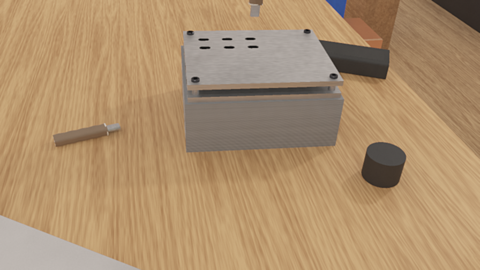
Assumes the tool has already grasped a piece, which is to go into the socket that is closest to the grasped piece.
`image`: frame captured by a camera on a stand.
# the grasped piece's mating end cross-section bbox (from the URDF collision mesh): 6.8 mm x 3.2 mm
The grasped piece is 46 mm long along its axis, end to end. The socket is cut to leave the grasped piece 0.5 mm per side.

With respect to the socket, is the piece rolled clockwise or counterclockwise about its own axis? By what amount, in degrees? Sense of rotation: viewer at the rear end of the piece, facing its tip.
Hard to tell from this view: probably between 19° clockwise and 31° counterclockwise. A closer look or another angle would help.

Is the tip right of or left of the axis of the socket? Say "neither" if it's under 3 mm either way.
neither

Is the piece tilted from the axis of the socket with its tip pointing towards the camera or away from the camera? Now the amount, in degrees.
Hard to tell from this view: probably between 7° towards and 21° away. I'd look again from closer, or from another side.

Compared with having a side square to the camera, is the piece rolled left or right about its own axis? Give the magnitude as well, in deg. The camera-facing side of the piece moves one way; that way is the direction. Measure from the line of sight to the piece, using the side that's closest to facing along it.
Unclear from this view: probably between 27° left and 23° right. I'd look again from closer, or from another side.
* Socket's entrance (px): x=253, y=46
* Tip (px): x=254, y=16
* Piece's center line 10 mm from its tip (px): x=255, y=2
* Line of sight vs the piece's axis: 67°
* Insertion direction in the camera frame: [-0.04, 0.81, 0.58]
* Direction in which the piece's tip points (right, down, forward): [-0.08, 0.79, 0.61]
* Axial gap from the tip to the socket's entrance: 23.3 mm
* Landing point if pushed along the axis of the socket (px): x=252, y=45
